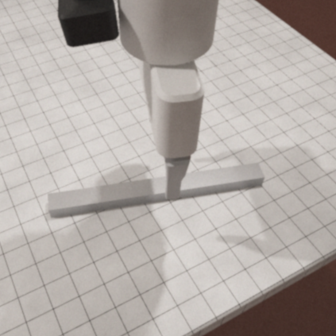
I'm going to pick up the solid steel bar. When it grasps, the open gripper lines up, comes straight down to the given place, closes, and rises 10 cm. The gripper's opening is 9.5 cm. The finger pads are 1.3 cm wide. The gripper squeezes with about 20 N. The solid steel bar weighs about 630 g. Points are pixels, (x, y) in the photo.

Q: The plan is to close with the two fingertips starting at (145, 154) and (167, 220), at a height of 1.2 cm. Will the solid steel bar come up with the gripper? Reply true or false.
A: true
